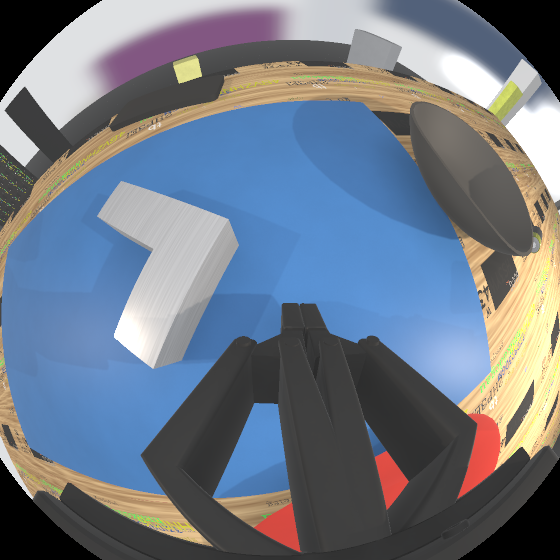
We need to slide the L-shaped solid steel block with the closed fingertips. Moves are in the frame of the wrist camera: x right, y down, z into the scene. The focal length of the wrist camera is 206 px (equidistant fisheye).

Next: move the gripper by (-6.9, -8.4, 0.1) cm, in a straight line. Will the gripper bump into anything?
Yes.
